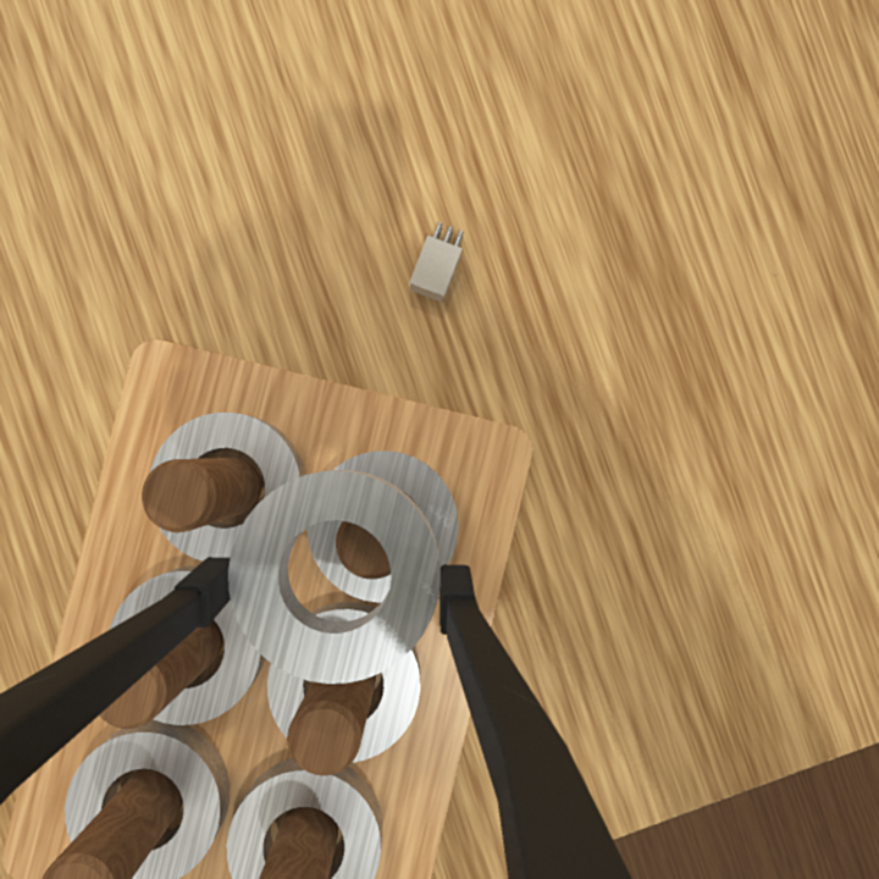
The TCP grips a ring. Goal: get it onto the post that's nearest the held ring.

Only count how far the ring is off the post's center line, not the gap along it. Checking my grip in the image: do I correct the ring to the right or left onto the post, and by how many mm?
Right, 9.0 mm

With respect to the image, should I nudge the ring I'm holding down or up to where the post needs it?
up

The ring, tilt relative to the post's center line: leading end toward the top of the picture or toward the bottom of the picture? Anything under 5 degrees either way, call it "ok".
ok

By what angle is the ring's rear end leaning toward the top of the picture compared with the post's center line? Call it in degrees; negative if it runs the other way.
0

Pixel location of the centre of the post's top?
(371, 543)

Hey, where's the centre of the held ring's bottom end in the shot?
(340, 568)

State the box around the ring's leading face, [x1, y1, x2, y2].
[242, 470, 439, 667]

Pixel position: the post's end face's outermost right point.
(403, 543)

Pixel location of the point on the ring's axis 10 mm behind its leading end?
(335, 575)

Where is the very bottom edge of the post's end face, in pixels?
(371, 575)

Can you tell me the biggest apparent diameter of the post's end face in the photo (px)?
63 px

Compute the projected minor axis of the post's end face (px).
62 px

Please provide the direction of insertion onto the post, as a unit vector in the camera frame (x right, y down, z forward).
[-0.02, 0.02, 1.00]

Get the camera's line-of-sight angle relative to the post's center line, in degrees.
11 degrees

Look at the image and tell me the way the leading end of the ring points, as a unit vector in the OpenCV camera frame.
[-0.02, 0.02, 1.00]
